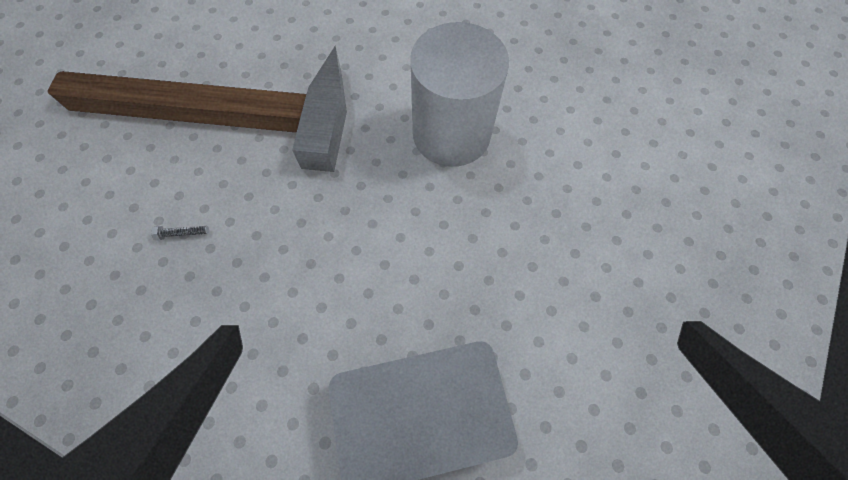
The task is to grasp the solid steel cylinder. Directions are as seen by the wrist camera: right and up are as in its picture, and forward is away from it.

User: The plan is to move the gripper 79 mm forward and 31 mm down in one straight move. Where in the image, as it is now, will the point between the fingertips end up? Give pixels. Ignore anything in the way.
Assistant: (444, 367)

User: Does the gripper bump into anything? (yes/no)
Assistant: no
